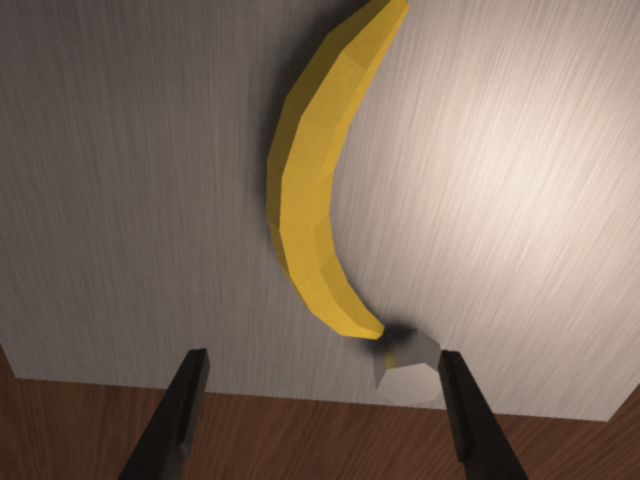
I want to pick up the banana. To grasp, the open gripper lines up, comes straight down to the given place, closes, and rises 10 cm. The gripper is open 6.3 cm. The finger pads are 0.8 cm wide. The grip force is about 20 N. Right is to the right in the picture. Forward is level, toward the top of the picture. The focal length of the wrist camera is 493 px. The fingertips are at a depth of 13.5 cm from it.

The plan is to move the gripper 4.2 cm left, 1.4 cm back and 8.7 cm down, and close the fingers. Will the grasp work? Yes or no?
No

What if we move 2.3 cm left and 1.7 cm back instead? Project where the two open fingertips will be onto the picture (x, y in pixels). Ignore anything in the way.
(140, 392) and (353, 393)

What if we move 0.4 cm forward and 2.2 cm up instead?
(189, 419) and (459, 421)

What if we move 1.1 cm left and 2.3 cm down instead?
(186, 297) and (389, 298)

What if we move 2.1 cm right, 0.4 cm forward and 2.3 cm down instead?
(289, 288) and (495, 289)

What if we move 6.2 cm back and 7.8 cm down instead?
(257, 310) and (390, 310)

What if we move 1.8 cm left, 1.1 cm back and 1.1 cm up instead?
(139, 416) and (372, 417)

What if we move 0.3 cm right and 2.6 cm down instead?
(233, 291) and (433, 292)
